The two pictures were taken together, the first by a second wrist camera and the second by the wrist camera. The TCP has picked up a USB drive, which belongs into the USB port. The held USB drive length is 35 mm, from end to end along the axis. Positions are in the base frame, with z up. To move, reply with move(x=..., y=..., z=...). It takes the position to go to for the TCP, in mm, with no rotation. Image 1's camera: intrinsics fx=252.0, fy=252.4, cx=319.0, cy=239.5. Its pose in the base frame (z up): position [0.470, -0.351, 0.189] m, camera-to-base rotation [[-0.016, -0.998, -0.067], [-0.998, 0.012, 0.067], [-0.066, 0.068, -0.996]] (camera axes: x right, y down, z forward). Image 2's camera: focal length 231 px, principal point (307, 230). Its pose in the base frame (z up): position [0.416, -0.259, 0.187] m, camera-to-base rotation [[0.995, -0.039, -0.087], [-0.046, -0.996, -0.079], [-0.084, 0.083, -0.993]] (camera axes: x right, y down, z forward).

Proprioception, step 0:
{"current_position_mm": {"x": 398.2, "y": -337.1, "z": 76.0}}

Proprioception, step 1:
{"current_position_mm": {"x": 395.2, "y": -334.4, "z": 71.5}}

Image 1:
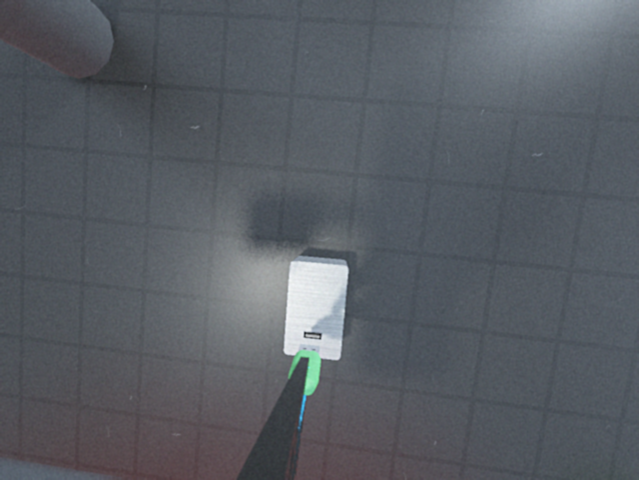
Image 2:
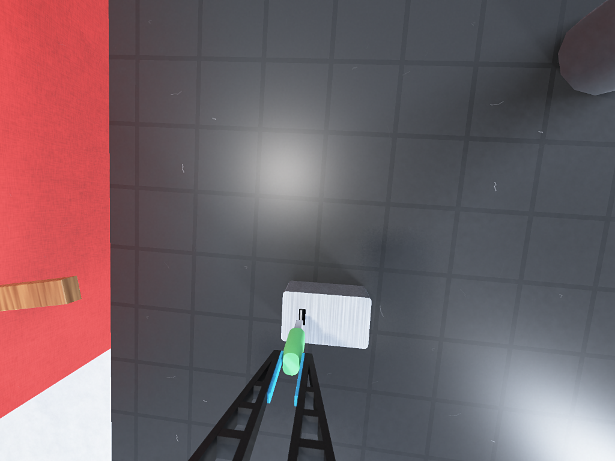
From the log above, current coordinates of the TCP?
{"x": 395.2, "y": -334.4, "z": 71.5}

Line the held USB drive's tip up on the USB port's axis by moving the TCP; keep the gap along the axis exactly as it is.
move(x=395.3, y=-334.5, z=71.5)

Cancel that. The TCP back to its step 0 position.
move(x=398.2, y=-337.1, z=76.0)
